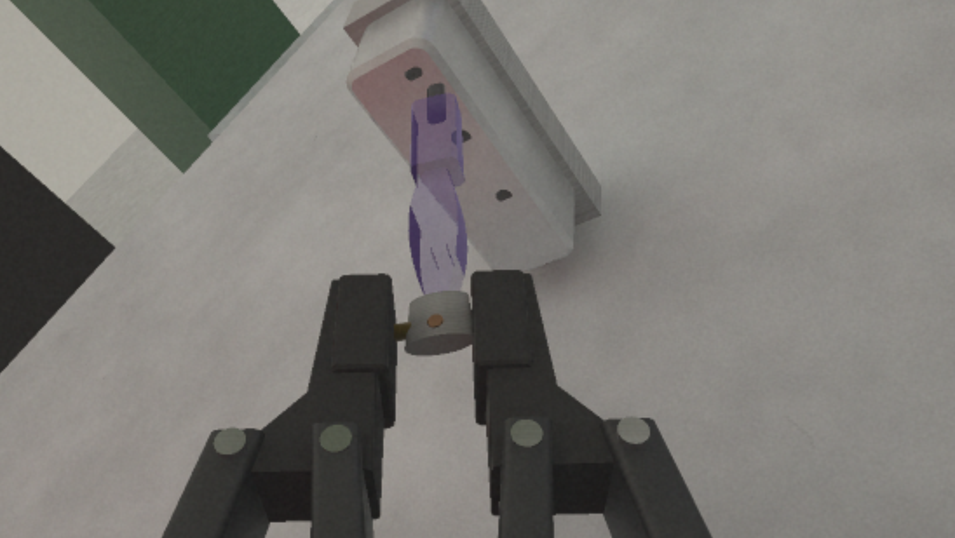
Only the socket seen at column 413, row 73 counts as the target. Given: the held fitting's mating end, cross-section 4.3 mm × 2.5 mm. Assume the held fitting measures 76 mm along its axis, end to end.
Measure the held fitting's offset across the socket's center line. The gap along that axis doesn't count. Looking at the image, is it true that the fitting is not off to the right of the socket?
No
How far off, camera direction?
6.5 mm too close to the camera.
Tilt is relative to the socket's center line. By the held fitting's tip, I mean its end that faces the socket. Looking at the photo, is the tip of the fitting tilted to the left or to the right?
To the left.
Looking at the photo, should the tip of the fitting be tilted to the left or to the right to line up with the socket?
To the right.
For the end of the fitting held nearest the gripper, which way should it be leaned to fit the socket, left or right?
left
